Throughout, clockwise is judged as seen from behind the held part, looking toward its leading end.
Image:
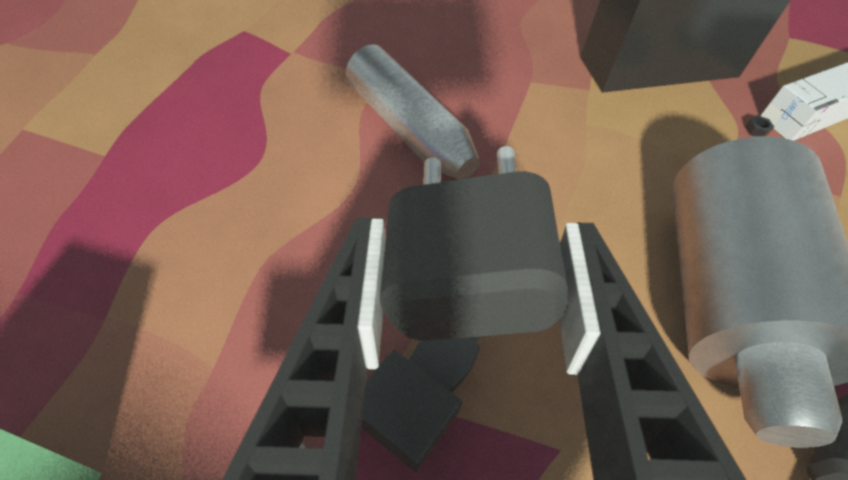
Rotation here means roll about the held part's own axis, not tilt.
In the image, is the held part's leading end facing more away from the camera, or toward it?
Away
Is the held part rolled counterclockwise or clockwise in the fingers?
Counterclockwise
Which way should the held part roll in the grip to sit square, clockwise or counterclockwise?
Clockwise
